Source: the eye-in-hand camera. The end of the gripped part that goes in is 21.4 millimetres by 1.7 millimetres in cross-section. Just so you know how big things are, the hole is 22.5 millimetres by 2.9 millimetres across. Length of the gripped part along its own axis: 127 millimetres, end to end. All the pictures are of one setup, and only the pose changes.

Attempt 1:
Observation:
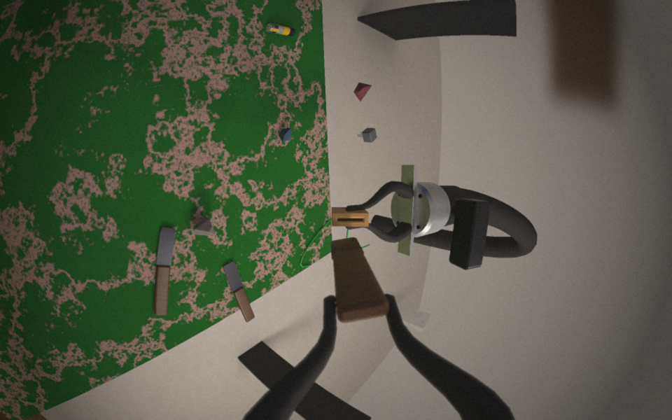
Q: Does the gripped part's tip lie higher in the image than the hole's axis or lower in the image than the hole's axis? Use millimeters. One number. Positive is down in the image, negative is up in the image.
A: +16.4
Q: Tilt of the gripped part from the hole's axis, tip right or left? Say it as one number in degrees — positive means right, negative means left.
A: 0
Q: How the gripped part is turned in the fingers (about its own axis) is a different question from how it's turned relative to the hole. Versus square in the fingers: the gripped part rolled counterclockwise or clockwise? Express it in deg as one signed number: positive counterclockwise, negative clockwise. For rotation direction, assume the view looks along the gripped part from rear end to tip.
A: +10
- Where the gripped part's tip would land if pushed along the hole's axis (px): (343, 238)

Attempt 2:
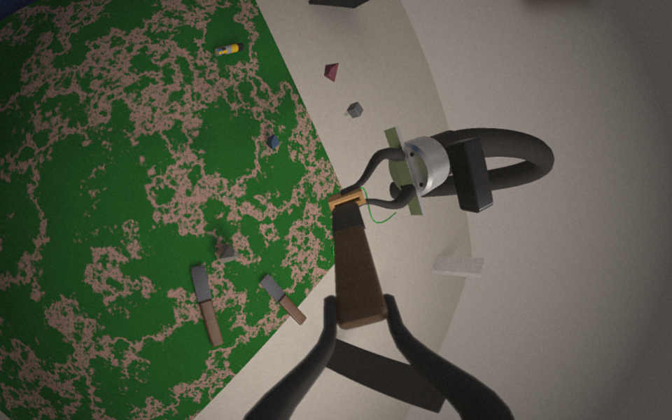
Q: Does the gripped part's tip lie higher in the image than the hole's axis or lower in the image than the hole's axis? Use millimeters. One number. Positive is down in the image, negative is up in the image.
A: +0.2
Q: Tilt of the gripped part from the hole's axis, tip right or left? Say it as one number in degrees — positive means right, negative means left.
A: -3
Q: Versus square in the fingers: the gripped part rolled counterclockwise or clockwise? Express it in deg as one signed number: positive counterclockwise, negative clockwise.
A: +19
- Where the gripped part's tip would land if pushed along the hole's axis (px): (344, 202)

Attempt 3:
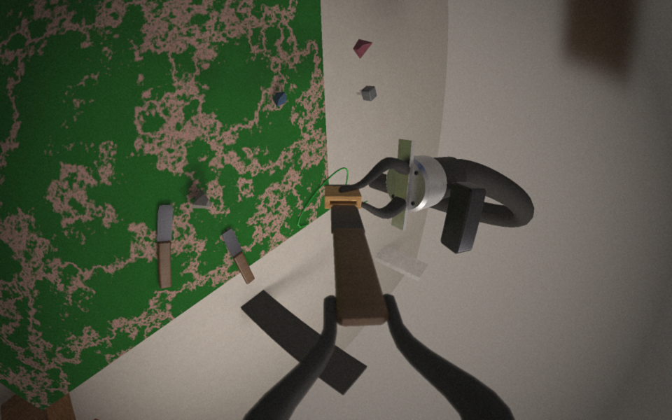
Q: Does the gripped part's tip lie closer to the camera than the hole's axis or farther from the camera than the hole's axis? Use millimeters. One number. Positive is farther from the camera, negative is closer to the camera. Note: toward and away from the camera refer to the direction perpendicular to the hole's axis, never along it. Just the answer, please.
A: 0.0
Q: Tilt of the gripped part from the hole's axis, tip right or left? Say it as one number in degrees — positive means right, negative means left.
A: 0
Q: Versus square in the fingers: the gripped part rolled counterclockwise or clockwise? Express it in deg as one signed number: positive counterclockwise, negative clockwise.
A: 0
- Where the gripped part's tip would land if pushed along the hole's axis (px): (343, 202)
